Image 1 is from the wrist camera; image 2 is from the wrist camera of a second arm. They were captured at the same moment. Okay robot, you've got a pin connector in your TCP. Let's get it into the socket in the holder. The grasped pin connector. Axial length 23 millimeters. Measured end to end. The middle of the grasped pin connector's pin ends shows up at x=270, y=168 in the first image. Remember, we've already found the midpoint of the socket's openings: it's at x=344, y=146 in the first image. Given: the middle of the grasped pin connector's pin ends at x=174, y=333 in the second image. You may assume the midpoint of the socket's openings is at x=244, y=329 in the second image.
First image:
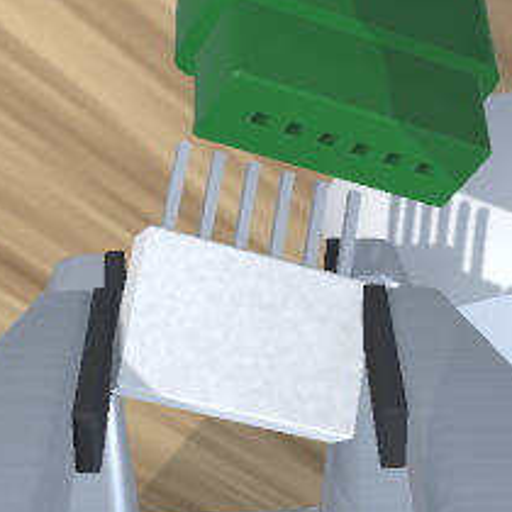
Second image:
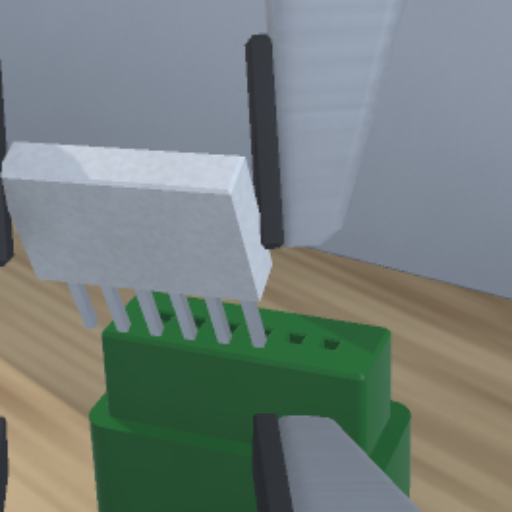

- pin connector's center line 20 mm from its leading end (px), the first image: x=235, y=378
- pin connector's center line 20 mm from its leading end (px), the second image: x=125, y=191
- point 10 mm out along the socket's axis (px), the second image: x=240, y=238
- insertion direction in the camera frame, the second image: [0.06, 0.91, 0.42]
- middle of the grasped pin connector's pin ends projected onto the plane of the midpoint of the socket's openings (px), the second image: x=174, y=343
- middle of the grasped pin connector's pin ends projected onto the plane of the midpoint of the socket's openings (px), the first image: x=270, y=159
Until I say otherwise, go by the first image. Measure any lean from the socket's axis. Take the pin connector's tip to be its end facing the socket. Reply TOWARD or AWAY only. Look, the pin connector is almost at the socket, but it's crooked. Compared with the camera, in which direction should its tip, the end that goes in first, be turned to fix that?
AWAY
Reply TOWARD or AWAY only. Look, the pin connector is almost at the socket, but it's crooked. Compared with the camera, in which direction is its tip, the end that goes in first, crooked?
TOWARD
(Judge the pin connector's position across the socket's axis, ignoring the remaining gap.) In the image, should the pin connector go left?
No
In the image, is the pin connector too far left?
Yes
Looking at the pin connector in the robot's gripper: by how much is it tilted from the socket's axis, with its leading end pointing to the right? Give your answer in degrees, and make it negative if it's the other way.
+11
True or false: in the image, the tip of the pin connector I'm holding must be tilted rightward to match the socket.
False
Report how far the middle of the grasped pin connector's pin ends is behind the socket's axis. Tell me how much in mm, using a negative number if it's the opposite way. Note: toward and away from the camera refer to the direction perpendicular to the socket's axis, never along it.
+1.4
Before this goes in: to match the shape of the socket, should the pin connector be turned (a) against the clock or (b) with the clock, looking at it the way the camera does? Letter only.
b
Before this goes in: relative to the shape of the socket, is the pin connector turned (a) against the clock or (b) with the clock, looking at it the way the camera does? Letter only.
a
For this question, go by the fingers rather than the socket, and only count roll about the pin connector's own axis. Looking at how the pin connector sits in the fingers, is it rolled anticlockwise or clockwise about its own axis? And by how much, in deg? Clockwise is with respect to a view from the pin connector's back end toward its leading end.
clockwise, 21 deg
